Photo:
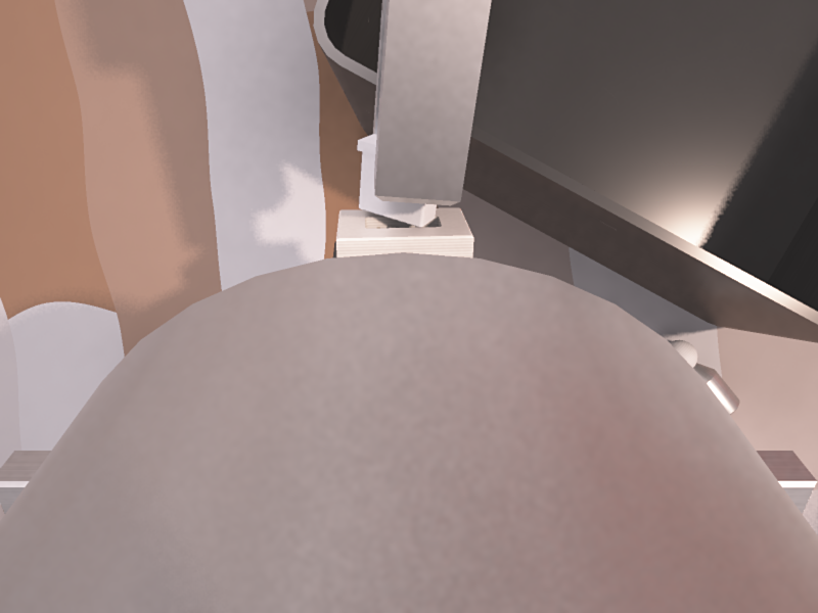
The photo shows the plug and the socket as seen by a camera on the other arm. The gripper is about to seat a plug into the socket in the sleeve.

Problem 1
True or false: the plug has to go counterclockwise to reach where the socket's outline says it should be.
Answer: True.

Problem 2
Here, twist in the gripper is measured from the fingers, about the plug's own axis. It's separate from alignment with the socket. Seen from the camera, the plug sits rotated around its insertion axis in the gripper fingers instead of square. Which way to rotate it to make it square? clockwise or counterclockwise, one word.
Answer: counterclockwise

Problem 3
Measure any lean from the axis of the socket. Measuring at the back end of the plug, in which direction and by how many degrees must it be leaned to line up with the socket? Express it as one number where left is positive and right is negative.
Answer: +5.5°

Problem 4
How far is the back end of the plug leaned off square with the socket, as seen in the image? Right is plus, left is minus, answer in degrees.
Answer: 5.5°

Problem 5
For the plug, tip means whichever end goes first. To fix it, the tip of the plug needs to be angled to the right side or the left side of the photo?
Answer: It needs to be angled to the right side.

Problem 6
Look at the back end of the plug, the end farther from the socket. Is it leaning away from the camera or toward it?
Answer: Toward it

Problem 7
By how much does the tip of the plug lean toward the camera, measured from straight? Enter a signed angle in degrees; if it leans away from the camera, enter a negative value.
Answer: -4.3°

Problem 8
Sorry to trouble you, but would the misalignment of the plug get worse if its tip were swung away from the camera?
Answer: Yes

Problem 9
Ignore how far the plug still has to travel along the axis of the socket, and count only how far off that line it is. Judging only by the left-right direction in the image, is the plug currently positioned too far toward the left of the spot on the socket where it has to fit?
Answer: Yes

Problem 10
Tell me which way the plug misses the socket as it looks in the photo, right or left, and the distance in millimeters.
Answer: Left, 1.2 millimeters

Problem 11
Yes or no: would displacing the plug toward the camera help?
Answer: Yes

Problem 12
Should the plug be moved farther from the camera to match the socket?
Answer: No
